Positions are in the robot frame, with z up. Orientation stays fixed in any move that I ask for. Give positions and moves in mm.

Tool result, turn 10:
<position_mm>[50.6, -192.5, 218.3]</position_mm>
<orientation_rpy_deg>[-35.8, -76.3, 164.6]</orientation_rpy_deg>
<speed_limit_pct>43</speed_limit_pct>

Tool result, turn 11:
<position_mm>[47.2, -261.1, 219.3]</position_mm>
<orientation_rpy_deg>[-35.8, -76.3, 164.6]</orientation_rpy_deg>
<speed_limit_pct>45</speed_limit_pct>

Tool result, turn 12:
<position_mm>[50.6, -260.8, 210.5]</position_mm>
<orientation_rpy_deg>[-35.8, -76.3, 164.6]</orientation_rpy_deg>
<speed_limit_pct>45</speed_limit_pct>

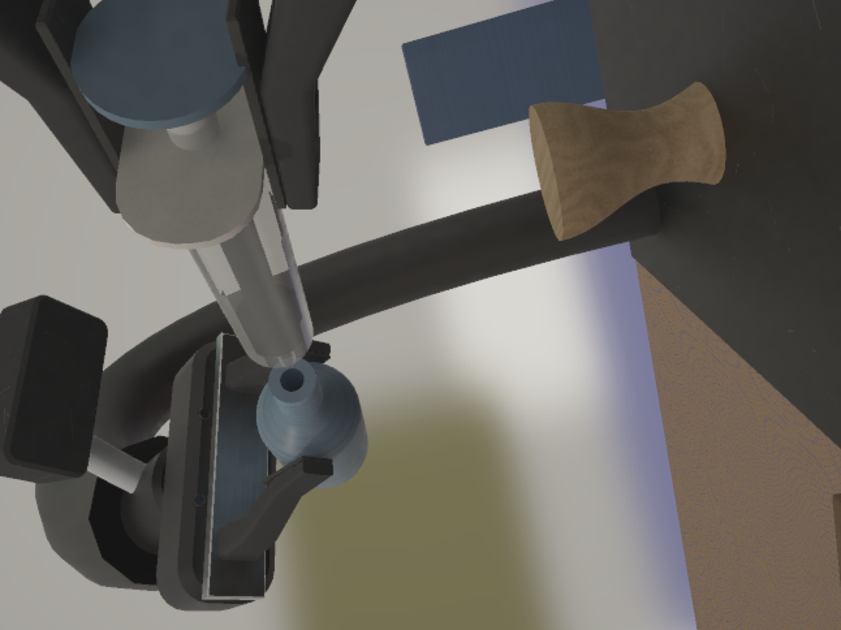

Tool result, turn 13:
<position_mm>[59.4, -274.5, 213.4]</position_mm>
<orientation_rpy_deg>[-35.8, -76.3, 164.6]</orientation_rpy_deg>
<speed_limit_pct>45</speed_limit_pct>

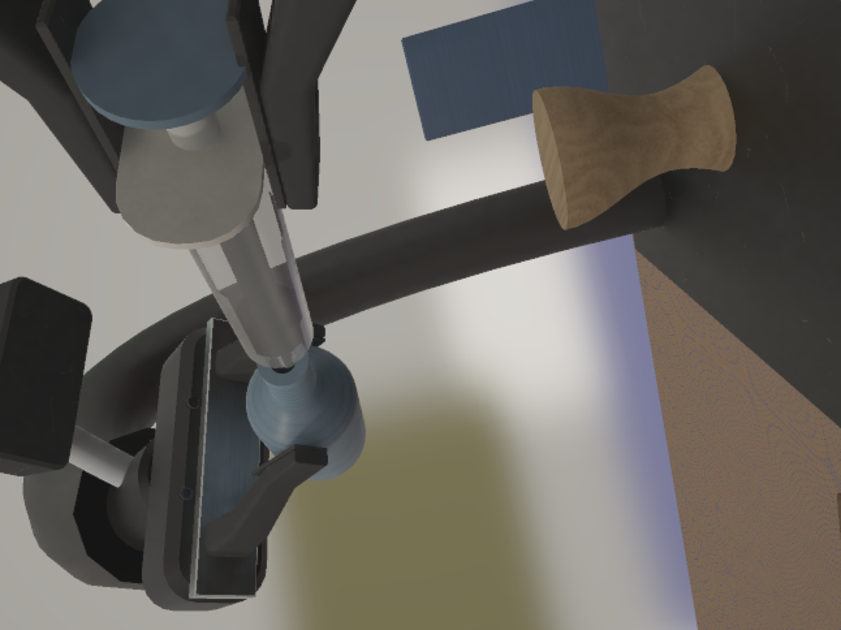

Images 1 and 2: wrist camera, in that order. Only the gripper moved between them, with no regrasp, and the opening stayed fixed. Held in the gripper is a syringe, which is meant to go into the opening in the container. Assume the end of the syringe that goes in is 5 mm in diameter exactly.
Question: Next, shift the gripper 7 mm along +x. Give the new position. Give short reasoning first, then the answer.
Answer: Now at [59.4, -274.5, 213.4]
Move by [7.0, 0.0, 0.0]
x: 59.4 + 7.0 = 66.4
y: -274.5 + 0.0 = -274.5
z: 213.4 + 0.0 = 213.4
=> [66.4, -274.5, 213.4]
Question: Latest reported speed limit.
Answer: 45%
